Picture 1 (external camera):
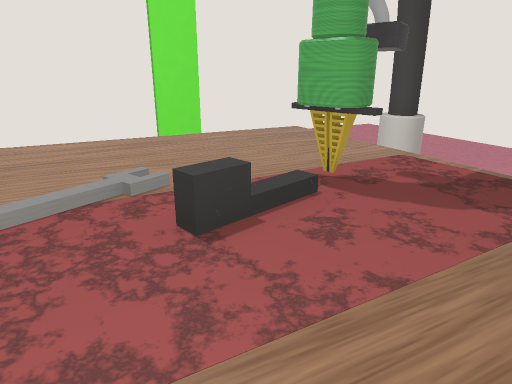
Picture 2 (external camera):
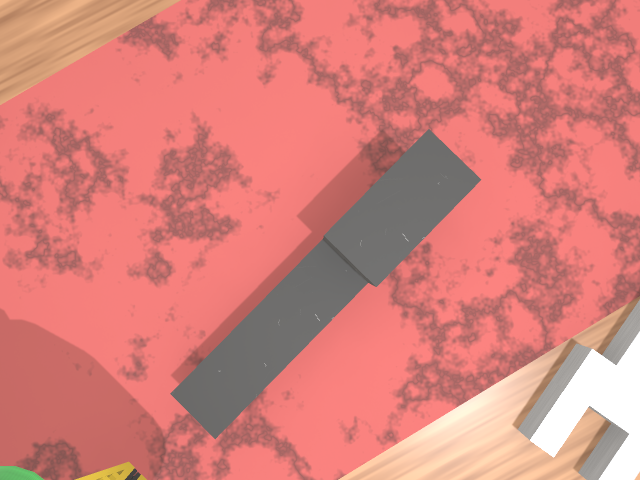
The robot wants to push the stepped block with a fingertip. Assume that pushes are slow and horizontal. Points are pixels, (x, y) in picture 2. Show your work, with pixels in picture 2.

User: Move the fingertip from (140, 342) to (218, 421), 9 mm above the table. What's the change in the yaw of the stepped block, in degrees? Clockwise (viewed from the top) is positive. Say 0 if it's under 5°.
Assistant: Center of mass: (343, 262)
Looking along the push, its line passes 82 mm right of the center of mass.
Pushing on the right turns it counterclockwise.
Answer: -16
